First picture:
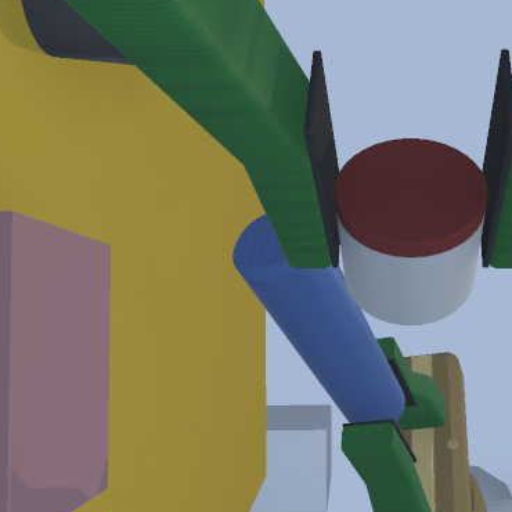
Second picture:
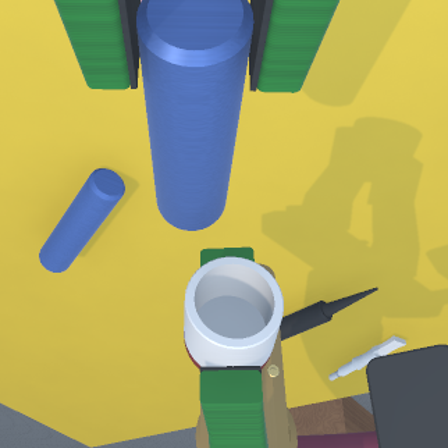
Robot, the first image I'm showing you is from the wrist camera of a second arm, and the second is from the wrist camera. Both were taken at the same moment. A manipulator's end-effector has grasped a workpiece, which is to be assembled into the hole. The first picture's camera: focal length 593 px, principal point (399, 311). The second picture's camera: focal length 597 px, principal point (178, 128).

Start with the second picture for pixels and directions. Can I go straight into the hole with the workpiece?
No. Tilt the workpiece's back end 13° further from the camera, pivoting on its tip. Shift the workpiece 14.8 mm to the right and 29.8 mm nearer to the camera. Then slide it straight in.
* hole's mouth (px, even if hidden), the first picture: (409, 273)
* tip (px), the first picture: (272, 237)
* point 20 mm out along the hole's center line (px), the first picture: (408, 327)
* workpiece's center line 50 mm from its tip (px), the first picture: (341, 350)
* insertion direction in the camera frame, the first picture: [0.00, -0.58, -0.81]
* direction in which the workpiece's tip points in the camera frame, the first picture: [-0.24, -0.56, -0.79]
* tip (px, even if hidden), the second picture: (191, 200)
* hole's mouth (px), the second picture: (234, 299)
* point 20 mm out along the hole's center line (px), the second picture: (240, 262)
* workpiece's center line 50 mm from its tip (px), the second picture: (192, 118)
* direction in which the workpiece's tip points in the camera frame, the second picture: [0.01, 0.48, 0.87]
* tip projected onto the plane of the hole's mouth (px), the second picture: (191, 204)
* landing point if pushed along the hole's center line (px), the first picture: (270, 229)
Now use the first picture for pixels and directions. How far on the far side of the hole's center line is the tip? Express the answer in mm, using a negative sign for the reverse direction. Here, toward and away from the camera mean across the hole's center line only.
+17.4
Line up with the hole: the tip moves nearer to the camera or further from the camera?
nearer
